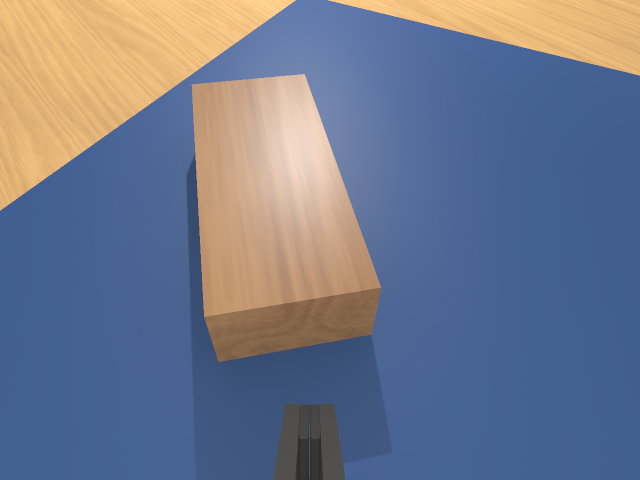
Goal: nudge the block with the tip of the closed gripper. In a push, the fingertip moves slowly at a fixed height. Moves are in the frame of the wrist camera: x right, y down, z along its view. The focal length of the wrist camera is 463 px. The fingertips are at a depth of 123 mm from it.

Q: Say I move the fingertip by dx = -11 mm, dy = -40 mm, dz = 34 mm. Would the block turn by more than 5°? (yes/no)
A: no
